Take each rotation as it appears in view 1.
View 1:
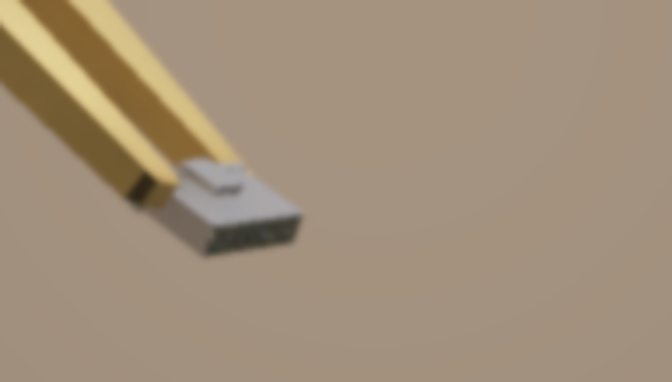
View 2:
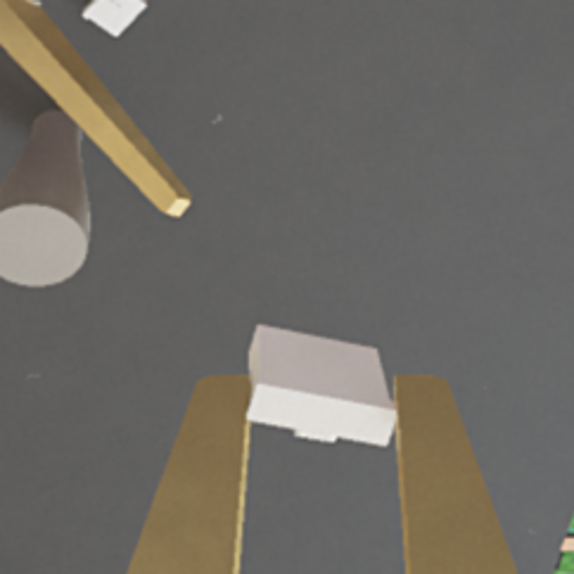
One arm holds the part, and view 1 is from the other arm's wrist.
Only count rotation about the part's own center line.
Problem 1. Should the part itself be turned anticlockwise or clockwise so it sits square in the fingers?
Clockwise
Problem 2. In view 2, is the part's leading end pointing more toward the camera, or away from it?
Away
